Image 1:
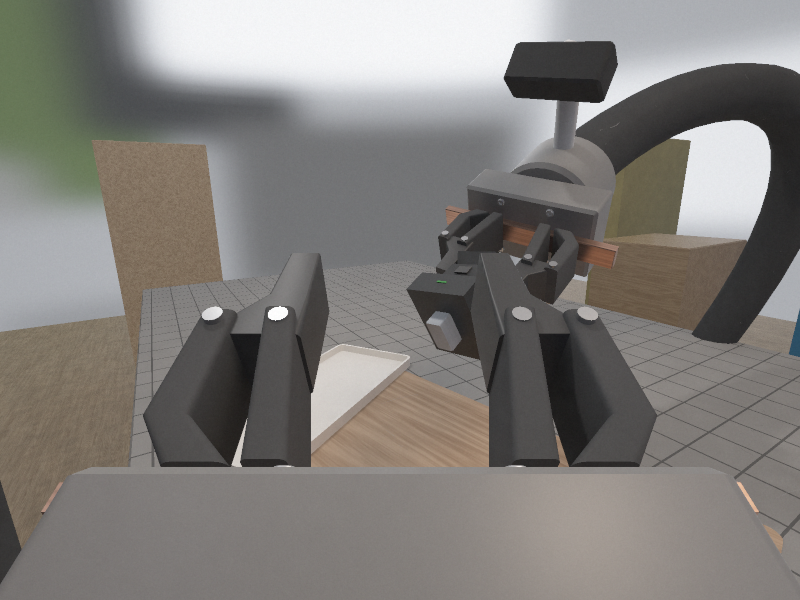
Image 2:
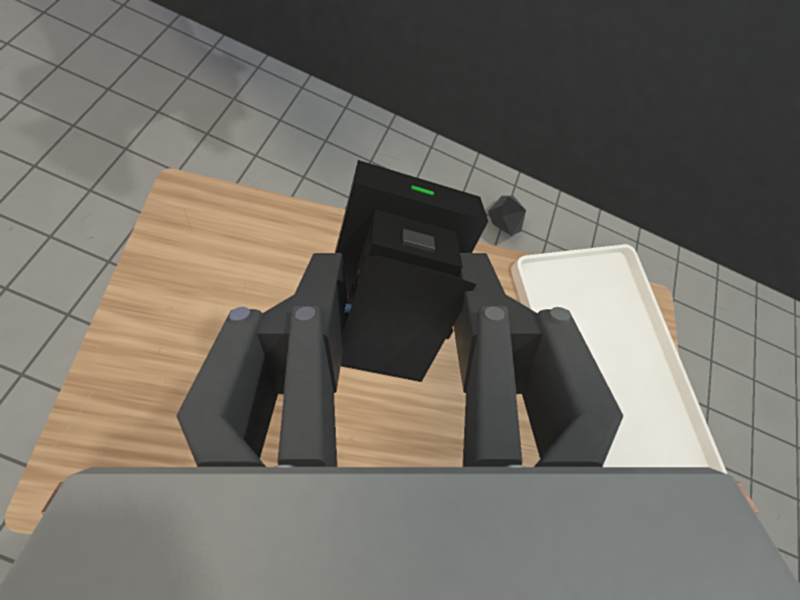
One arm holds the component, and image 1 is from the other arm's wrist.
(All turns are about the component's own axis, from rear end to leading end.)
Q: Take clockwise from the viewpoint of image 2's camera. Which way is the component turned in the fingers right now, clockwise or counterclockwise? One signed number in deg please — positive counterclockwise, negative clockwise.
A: -17.5

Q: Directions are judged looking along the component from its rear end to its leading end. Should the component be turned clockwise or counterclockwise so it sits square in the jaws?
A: counterclockwise

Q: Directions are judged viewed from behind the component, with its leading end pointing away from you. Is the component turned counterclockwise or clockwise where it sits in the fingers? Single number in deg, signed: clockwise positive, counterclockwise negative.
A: 17.5
